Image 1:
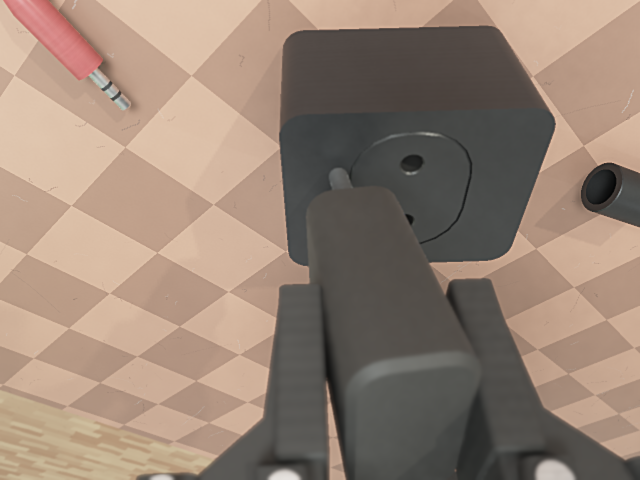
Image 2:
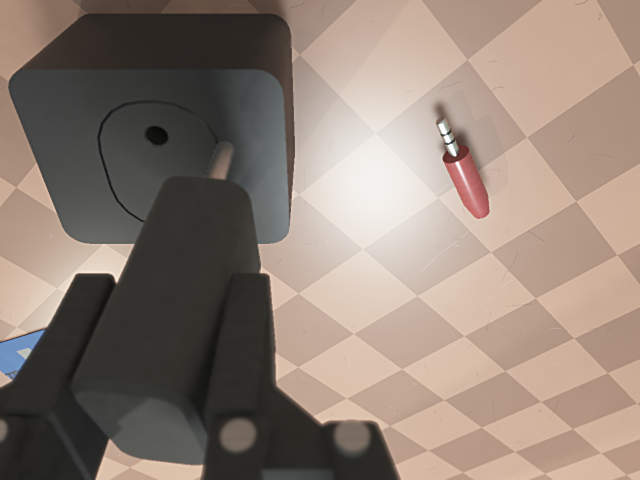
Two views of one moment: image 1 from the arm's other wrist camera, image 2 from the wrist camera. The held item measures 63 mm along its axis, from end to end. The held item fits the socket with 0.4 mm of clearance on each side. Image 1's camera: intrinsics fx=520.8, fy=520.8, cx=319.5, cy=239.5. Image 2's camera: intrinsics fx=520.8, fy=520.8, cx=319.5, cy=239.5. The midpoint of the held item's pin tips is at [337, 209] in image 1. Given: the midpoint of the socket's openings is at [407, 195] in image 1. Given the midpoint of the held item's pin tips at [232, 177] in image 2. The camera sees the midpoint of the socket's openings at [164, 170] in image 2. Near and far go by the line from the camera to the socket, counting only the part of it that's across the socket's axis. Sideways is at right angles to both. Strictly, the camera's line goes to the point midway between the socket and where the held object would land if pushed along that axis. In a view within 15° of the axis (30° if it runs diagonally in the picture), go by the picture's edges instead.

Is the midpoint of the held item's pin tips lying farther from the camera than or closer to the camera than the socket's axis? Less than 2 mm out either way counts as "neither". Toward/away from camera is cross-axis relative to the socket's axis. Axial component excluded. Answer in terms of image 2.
closer
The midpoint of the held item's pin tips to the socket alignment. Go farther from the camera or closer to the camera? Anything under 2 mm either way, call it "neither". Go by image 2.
farther
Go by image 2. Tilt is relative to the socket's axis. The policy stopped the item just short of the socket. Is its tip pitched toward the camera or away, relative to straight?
Its tip is pitched toward the camera.
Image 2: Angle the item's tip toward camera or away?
away
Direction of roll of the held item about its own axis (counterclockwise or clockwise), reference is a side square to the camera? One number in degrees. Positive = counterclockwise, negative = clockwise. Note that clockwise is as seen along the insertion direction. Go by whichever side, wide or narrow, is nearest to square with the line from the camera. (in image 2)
21
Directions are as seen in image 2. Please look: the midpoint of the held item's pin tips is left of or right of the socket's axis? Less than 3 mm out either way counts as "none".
right
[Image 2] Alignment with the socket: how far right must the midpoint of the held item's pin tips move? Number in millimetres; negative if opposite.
-16.0
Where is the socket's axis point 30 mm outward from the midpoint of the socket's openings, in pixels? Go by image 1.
[428, 289]
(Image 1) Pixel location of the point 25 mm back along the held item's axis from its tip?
[358, 274]
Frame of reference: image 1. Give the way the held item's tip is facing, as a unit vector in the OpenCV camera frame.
[-0.14, -0.58, 0.80]
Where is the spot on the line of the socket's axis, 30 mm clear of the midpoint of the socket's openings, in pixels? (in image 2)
[130, 247]
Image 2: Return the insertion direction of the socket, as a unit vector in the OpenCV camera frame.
[0.00, -0.63, 0.77]
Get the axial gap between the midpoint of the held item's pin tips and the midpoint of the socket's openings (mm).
4.0
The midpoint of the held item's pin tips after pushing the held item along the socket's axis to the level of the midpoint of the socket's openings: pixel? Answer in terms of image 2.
[234, 169]
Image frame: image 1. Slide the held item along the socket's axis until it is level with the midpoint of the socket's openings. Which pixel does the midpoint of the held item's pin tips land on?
[337, 198]
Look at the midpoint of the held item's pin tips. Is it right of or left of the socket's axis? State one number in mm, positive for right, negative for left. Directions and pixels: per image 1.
-17.5
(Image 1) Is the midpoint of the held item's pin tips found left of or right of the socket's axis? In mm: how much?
17.5 mm left
